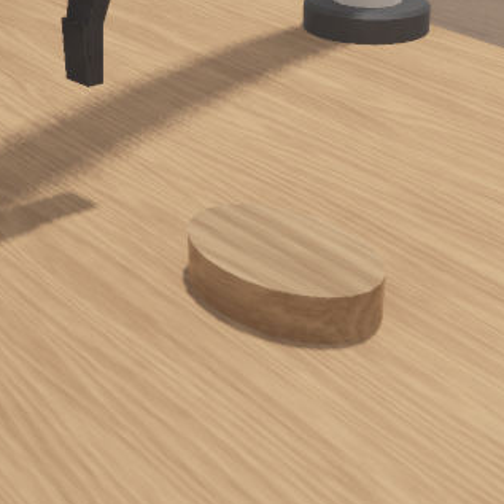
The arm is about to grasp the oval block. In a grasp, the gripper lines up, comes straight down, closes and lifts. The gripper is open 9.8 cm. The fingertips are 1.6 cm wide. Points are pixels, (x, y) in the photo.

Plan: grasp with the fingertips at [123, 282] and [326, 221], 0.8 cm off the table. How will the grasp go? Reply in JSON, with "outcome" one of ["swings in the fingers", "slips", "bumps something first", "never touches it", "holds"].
{"outcome": "holds"}
